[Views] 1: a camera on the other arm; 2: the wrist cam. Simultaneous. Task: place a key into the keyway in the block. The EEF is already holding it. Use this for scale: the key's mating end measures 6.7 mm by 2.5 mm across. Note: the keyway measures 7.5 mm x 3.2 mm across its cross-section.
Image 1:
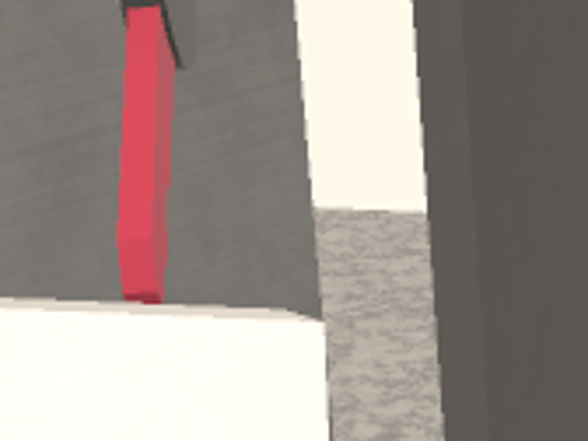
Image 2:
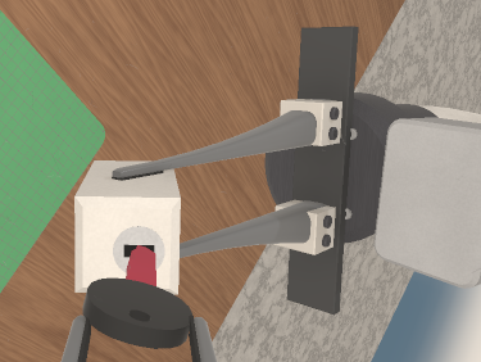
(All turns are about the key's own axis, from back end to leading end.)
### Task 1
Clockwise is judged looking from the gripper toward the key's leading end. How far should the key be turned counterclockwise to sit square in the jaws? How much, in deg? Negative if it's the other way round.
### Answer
14
